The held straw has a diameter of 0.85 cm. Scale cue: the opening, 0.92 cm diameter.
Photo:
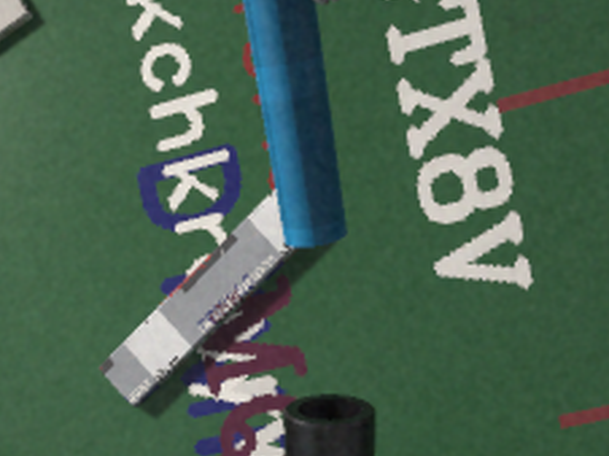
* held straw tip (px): (315, 236)
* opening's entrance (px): (329, 408)
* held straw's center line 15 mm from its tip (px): (297, 118)
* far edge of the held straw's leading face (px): (315, 228)
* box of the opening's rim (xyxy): [297, 398, 361, 420]
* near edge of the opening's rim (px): (330, 420)
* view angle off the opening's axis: 70°
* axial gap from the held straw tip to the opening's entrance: 24 mm
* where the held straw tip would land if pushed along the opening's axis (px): (316, 404)
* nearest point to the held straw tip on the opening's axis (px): (330, 239)
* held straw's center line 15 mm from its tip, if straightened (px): (315, 115)
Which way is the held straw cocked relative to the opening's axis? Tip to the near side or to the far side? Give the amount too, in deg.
far side, 6°
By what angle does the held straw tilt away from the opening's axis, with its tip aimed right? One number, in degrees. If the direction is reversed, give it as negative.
9
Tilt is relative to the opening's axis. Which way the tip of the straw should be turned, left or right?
It should be turned to the left.
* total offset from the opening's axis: 3 mm
